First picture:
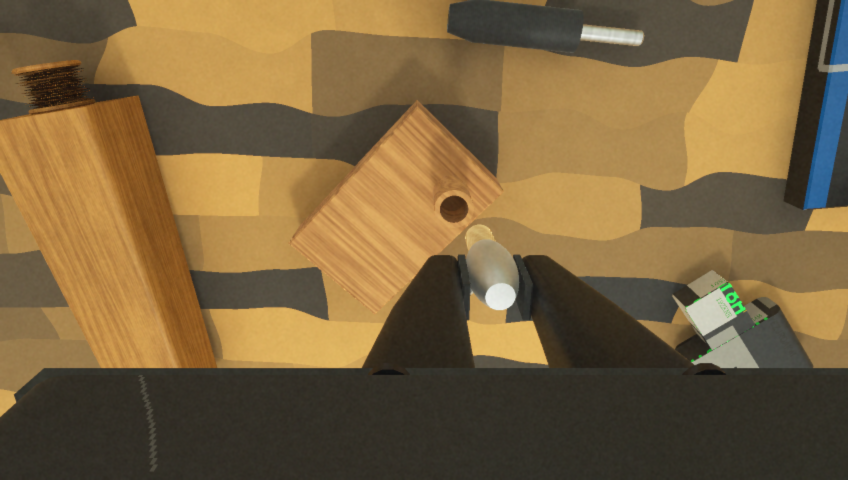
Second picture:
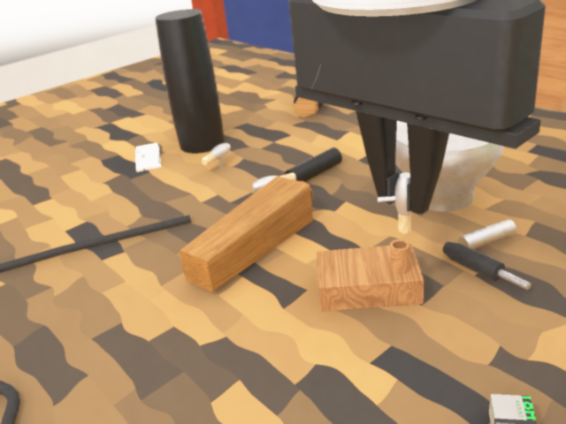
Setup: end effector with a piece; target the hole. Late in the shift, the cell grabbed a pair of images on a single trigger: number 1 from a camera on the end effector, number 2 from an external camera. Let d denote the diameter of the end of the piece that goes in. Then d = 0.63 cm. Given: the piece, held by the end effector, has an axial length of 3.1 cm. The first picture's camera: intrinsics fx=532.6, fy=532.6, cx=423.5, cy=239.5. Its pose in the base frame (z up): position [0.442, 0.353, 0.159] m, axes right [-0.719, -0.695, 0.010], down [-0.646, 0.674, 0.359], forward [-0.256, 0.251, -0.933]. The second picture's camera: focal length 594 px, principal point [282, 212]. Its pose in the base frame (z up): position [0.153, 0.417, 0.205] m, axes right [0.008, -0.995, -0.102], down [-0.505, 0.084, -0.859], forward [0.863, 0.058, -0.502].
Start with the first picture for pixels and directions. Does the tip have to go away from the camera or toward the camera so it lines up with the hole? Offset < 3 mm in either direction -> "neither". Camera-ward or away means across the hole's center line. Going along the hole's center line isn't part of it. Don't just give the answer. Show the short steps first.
The first picture: tip at [478, 235], hole at [454, 209]
The second picture: tip at [404, 230], hole at [399, 244]
Let g be the gap along the axis, d the offset away from the first picture's camera, and s the offset to the right in the first picture
s ≈ 4.1 mm
In the first picture it looks 7.1 mm out along the axis: 0.31 g + 0.95 d - 0.05 s = 7.1
In the second picture it looks 7.0 mm out along the axis: 0.83 g - 0.52 d - 0.21 s = 7.0
Solving: g = 11.9 mm, d = 3.8 mm
Answer: Toward
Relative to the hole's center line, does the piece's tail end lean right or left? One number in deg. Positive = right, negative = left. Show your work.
Tip at [478, 235]
30 mm back along its center line: [499, 294]
If it were straight, that would be at [495, 294]
The difference has a component of 3.8 px right
At about 5.6 px/mm, that's 3.8 / 5.6 = 0.7 mm
Its tail end leans asin(0.7 / 30) = 1° that way, so its tip points left
Answer: 1
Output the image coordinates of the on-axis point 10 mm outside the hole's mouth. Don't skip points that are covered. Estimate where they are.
[456, 222]
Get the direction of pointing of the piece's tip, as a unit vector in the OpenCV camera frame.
[-0.03, -0.36, 0.93]
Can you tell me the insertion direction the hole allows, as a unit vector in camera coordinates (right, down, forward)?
[-0.01, -0.36, 0.93]
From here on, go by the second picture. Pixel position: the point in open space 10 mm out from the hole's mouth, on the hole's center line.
[399, 228]
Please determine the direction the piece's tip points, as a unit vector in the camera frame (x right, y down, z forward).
[0.09, 0.85, 0.52]
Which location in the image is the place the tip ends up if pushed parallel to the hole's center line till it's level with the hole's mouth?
[404, 250]
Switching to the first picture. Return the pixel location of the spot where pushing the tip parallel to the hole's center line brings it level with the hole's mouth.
[473, 219]
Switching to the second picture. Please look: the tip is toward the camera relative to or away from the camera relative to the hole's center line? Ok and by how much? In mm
Toward, 5.0 mm
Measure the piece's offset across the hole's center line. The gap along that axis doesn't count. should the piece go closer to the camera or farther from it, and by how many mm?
farther from the camera, 5.0 mm
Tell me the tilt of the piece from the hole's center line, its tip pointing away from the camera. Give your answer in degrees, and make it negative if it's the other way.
1
